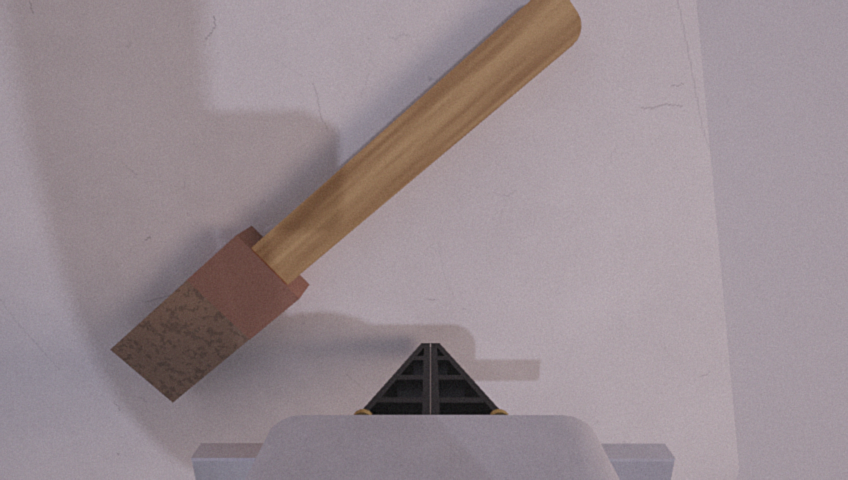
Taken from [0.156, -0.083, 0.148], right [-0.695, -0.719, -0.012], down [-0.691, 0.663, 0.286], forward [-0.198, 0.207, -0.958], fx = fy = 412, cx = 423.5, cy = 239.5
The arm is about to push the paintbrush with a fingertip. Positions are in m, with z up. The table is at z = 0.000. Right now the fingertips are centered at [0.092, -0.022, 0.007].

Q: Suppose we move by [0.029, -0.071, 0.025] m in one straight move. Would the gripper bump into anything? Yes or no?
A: No

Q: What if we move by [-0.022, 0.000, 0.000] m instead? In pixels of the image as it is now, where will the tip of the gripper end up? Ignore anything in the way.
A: [467, 387]

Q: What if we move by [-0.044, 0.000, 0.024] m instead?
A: [516, 469]

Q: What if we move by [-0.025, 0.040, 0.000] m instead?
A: [403, 449]

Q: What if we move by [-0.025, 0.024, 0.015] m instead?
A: [430, 457]
